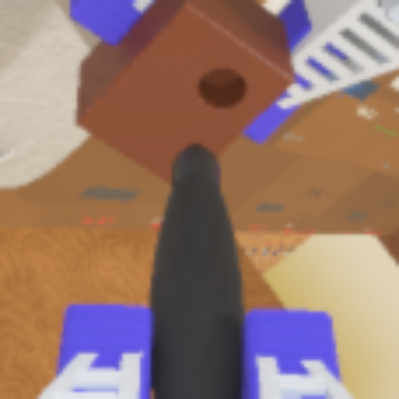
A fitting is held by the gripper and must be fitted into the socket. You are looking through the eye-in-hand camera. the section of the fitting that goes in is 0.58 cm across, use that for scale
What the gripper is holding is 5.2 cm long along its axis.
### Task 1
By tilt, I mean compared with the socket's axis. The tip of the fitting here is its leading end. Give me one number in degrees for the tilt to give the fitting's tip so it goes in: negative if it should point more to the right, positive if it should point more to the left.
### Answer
+2°

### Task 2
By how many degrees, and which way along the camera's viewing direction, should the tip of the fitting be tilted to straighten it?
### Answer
3° toward the camera

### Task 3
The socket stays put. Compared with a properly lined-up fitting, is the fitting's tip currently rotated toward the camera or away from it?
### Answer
The tip is rotated 3° away from the camera.

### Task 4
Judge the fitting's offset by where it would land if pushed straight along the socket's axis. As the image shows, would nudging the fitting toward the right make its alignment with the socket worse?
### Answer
No

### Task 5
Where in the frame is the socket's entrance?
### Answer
(222, 89)

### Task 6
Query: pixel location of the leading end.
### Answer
(195, 151)

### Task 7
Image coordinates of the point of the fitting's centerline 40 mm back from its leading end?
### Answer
(196, 387)

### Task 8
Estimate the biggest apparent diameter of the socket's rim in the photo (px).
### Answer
48 px

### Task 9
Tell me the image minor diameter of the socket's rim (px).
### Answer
40 px

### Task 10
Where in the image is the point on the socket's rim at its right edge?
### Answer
(246, 87)

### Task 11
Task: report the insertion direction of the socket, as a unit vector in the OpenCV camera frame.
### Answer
[-0.02, -0.57, 0.82]

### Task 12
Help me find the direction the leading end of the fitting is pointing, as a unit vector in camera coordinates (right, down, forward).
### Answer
[0.01, -0.53, 0.85]

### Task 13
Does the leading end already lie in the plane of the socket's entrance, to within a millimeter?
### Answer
no

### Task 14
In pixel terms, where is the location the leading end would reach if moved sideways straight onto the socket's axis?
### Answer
(229, 160)

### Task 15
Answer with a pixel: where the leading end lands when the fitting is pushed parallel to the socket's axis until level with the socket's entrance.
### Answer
(191, 80)
